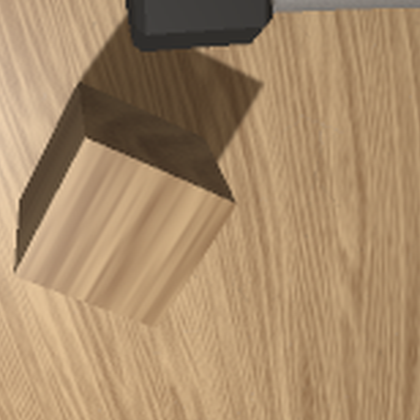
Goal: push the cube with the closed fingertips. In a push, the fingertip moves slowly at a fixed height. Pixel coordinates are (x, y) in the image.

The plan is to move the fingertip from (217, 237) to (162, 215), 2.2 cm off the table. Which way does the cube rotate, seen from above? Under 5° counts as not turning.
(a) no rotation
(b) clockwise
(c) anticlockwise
a
